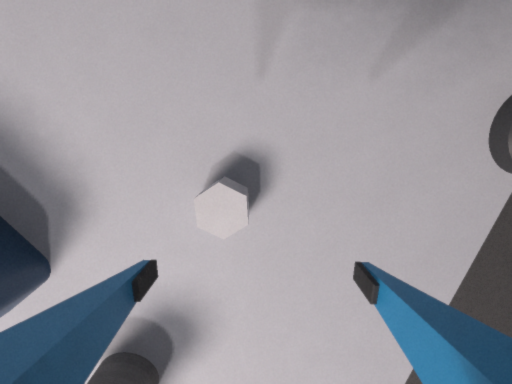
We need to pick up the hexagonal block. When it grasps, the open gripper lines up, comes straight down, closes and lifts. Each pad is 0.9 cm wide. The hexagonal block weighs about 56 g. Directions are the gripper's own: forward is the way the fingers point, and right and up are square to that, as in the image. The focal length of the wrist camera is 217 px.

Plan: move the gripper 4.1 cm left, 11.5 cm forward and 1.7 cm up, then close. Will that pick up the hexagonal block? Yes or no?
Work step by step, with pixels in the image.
Open fingertips: (167, 179) and (257, 180)
Their height above the table: 2.0 cm
Way in: clear.
The fingers overlap it by 1.3 cm from their tips.
They only catch its edge, so the first finger pushes it aside.
Answer: No

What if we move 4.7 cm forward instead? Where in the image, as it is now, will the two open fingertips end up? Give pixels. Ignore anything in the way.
(190, 225) and (321, 226)

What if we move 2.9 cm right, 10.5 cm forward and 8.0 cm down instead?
(243, 279) and (328, 280)

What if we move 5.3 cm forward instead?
(193, 222) and (318, 223)

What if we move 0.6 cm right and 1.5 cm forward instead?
(184, 250) and (352, 252)

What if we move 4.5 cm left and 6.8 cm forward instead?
(138, 214) and (251, 215)

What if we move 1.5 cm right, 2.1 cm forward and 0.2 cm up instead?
(204, 241) and (365, 242)

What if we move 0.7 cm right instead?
(174, 268) and (369, 269)

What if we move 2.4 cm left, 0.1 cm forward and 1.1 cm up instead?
(98, 242) and (296, 244)
